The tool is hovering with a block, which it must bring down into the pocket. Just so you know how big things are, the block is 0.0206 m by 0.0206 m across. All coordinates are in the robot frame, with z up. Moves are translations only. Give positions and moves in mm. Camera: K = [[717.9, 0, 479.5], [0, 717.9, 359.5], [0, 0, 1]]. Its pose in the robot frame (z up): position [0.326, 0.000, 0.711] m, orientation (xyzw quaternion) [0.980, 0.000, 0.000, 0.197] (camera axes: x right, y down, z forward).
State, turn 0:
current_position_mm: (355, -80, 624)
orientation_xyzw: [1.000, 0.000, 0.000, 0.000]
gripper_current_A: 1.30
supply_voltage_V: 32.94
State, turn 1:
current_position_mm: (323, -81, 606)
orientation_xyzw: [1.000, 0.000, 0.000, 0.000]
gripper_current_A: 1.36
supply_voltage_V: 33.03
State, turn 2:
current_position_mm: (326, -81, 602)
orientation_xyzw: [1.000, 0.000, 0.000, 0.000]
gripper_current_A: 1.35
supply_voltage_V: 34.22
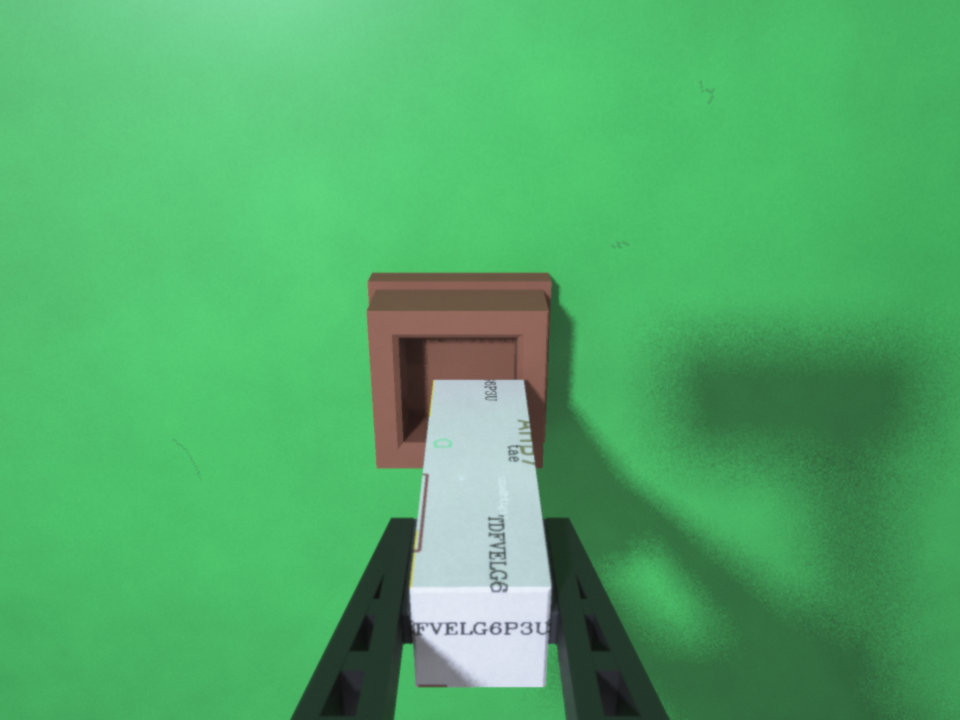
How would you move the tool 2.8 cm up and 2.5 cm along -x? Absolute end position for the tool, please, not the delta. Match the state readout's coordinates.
(301, -81, 630)
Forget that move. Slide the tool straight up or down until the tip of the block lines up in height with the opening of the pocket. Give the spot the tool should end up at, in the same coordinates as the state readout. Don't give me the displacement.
(326, -81, 600)
